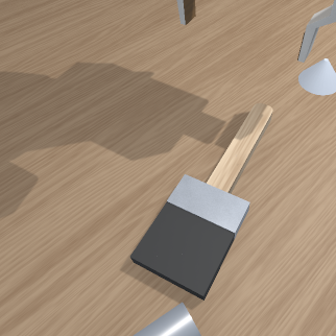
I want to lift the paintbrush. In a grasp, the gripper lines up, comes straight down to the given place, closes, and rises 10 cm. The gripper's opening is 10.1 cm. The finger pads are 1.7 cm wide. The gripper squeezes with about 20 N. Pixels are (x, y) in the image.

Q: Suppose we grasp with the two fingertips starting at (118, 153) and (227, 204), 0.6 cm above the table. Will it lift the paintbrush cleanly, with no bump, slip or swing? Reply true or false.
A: false
